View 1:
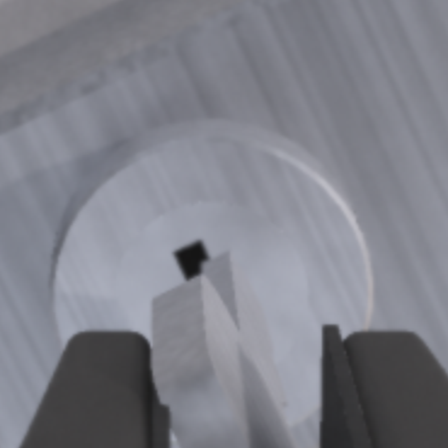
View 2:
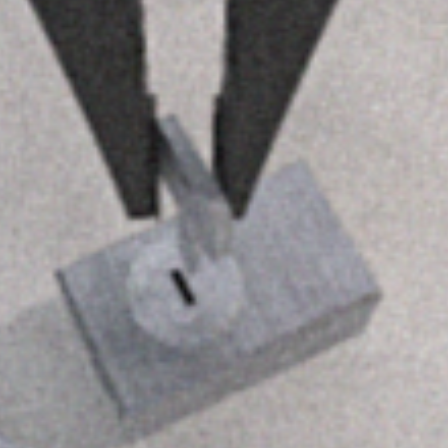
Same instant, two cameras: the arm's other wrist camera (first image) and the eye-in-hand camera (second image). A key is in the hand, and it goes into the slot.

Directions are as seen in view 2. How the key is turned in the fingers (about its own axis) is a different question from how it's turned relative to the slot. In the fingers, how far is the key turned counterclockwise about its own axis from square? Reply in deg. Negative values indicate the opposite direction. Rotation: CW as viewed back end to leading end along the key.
27
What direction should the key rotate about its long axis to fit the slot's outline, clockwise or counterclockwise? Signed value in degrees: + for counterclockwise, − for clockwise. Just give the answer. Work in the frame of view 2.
-2
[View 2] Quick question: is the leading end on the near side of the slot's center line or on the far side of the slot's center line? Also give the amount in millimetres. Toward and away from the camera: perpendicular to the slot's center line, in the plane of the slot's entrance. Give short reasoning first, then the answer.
View 2: leading end at (192, 269), slot at (182, 287)
View 1: leading end at (240, 296), slot at (211, 296)
Let g be the gap along the axis, d the offset away from view 2's camera, and s the offset to the right in view 2
s ≈ 1.9 mm
In view 2 it looks 3.6 mm out along the axis: 0.32 g + 0.95 d - 0.01 s = 3.6
In view 1 it looks 0.2 mm out along the axis: 0.28 g - 0.96 d + 0.09 s = 0.2
Solving: g = 6.1 mm, d = 1.8 mm
Answer: Far side, 1.8 mm
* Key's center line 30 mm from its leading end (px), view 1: (260, 438)
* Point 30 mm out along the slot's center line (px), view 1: (223, 432)
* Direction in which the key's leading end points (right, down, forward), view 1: [0.00, -0.24, 0.97]
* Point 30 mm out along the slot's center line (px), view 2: (181, 233)
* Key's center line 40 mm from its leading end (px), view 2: (192, 186)
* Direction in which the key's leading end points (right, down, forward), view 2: [0.01, 0.39, 0.92]
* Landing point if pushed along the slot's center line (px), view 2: (192, 279)
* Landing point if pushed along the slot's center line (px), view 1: (237, 273)
